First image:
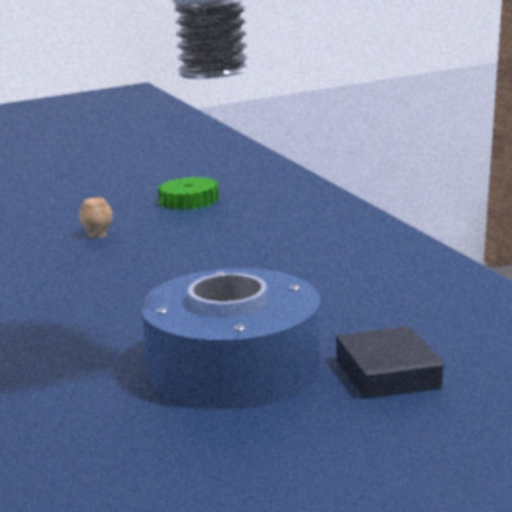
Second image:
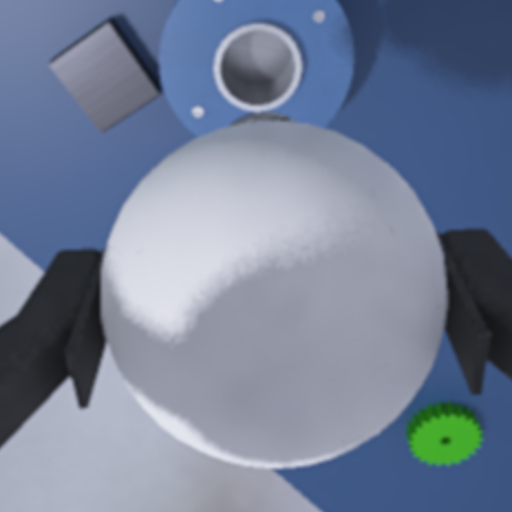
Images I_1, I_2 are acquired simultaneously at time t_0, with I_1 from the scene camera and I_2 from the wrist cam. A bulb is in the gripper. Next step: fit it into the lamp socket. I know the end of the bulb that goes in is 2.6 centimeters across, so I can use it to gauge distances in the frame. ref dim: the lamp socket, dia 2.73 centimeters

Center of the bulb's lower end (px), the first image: (213, 72)
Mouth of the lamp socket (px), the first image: (227, 287)
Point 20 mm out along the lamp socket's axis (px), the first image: (224, 240)
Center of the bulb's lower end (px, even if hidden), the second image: (264, 158)
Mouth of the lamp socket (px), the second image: (257, 69)
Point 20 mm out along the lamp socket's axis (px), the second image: (258, 85)
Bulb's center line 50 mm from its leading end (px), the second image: (269, 262)
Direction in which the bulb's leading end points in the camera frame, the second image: [0.03, -0.52, 0.86]
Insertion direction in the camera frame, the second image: [0.03, -0.52, 0.86]
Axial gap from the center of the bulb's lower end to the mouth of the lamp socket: 85 mm
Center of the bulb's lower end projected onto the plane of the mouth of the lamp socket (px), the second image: (259, 66)
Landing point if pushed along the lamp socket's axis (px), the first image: (224, 288)
